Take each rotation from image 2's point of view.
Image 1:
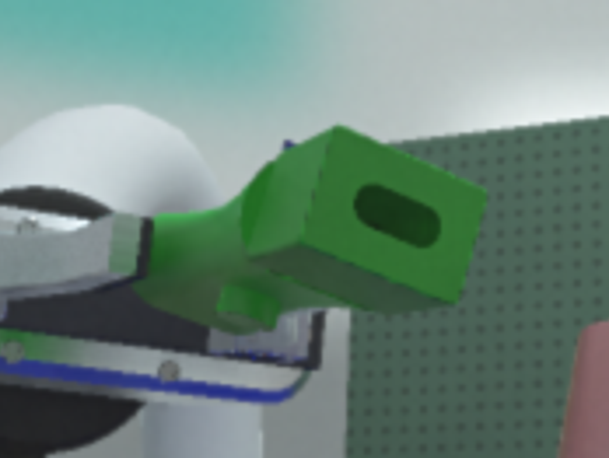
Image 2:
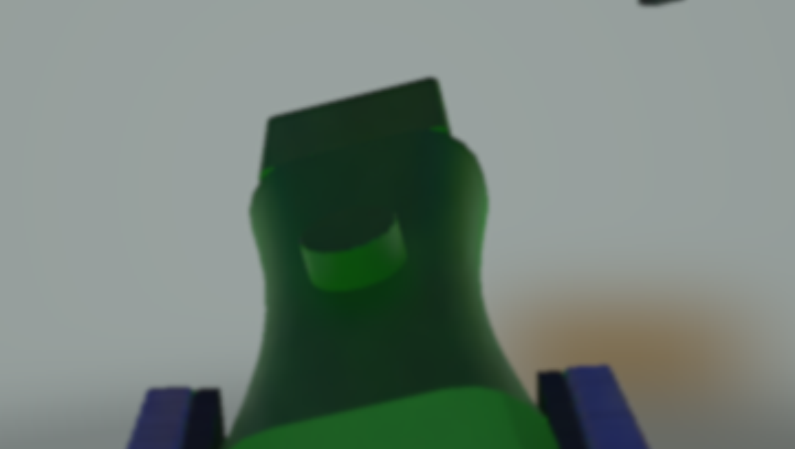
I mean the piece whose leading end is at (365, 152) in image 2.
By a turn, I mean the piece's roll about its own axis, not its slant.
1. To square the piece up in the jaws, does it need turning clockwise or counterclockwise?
Clockwise
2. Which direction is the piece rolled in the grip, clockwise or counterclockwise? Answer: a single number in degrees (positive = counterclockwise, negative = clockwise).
11
